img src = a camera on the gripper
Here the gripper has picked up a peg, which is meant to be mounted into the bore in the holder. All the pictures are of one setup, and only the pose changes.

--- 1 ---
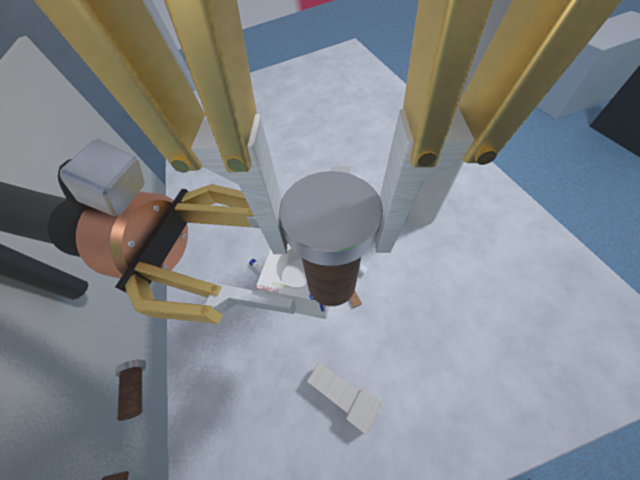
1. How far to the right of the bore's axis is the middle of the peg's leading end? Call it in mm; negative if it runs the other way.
19

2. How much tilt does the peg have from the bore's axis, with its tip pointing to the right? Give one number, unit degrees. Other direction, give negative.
-2

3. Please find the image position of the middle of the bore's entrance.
(297, 264)

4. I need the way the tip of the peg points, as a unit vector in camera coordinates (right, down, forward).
[0.04, 0.54, 0.84]

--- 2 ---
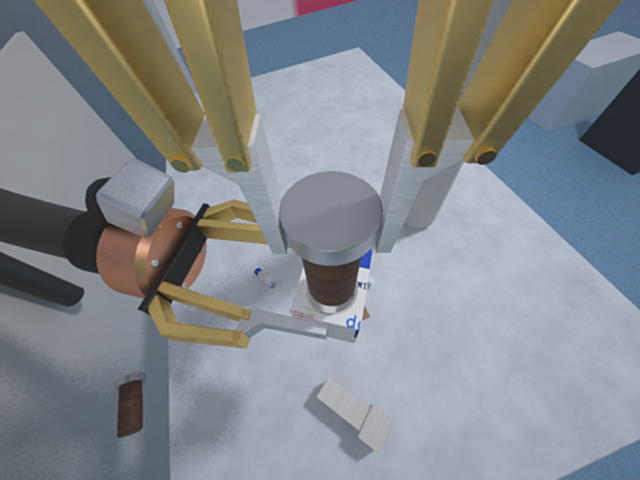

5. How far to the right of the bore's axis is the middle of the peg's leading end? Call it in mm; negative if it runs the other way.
0

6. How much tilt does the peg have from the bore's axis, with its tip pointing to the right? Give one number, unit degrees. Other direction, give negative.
0

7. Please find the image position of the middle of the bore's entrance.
(331, 289)

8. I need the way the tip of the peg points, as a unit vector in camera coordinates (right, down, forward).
[0.04, 0.54, 0.84]
